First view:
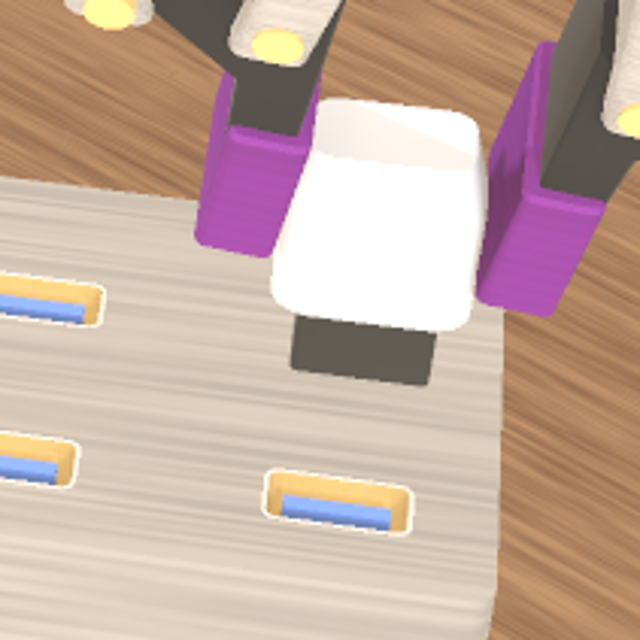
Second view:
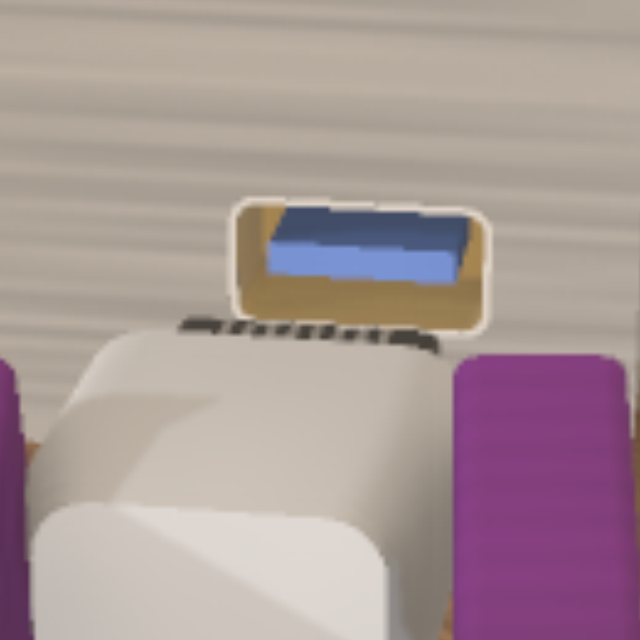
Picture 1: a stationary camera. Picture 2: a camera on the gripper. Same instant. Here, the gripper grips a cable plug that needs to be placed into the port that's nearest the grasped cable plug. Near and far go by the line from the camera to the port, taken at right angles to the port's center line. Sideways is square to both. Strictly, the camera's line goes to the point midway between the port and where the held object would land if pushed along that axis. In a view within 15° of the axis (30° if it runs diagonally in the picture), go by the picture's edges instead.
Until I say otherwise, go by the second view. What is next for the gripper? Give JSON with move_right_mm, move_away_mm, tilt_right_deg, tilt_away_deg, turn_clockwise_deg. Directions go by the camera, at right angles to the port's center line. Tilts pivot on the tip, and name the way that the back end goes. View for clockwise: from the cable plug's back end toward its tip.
{"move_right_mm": 0.1, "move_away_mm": 0.2, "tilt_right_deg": 0, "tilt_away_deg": 0, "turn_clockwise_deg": 0}
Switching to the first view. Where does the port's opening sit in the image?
(337, 502)
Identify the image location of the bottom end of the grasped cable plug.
(359, 360)
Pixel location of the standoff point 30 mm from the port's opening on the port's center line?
(374, 271)
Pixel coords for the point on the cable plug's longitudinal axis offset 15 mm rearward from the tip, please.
(377, 241)
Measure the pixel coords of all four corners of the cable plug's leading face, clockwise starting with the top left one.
(292, 331), (430, 349), (428, 389), (288, 371)
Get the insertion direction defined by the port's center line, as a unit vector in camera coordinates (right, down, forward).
[-0.01, 0.81, 0.59]
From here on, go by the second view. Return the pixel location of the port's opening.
(359, 267)
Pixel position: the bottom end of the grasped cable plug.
(309, 380)
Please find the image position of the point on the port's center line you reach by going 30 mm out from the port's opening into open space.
(274, 469)
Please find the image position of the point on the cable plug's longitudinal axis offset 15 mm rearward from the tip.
(259, 495)
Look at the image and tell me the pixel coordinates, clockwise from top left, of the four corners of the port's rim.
(237, 202), (485, 216), (481, 332), (237, 317)
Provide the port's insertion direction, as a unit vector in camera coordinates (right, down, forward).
[0.11, -0.40, 0.91]
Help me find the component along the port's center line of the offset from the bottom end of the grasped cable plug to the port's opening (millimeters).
18.6
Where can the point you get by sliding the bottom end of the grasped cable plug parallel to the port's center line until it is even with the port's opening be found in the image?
(359, 263)
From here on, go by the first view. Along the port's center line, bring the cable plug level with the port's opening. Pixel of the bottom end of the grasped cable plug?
(337, 500)
